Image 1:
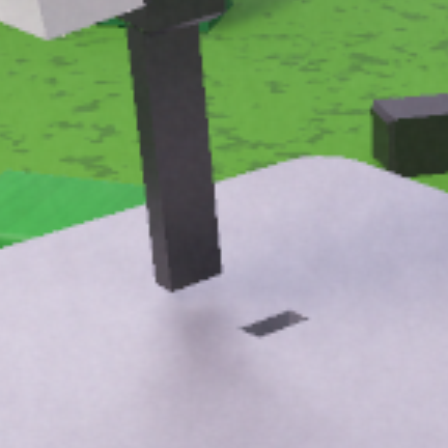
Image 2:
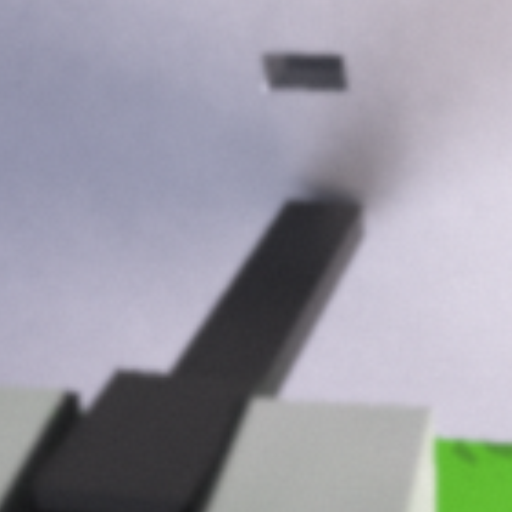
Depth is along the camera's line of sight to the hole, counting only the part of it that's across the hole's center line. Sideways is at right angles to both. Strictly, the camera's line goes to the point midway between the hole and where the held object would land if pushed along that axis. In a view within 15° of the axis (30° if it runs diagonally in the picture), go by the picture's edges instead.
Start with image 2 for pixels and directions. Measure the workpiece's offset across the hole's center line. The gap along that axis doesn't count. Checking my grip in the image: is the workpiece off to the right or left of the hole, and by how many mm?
Right, 10.3 mm

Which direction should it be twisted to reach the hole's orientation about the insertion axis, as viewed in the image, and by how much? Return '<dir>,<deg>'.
counterclockwise,5

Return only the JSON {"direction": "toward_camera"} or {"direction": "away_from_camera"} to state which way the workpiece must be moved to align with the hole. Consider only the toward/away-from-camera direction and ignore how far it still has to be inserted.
{"direction": "toward_camera"}

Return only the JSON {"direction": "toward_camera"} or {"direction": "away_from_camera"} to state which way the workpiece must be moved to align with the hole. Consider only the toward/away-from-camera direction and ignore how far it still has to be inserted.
{"direction": "toward_camera"}

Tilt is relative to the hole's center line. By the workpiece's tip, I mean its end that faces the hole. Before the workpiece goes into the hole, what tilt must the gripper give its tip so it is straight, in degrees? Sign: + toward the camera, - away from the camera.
+5°
